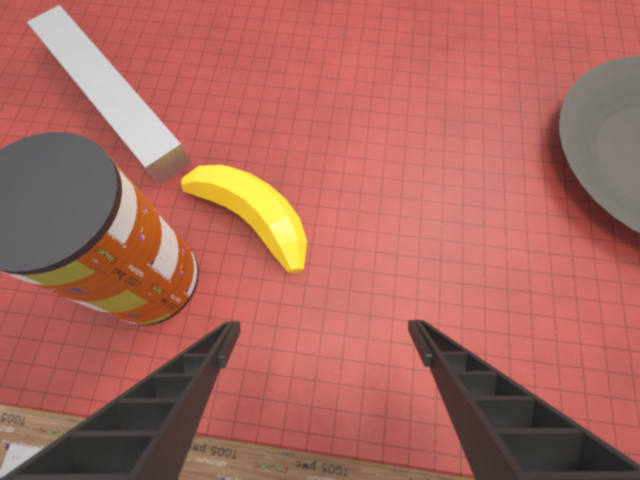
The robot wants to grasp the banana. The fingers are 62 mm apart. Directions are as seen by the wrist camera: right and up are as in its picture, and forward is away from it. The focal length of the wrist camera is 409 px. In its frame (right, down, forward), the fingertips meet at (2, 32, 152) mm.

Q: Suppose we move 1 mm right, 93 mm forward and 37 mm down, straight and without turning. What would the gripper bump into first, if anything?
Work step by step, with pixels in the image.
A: Path of the gripper's tip: (324, 325) to (324, 354)
Height above the table: 121 mm to 22 mm
Nothing is in the way.
Answer: Nothing

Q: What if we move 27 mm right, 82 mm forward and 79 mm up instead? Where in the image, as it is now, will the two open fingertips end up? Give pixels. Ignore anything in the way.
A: (316, 157) and (424, 156)

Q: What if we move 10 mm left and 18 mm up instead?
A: (213, 278) and (380, 277)
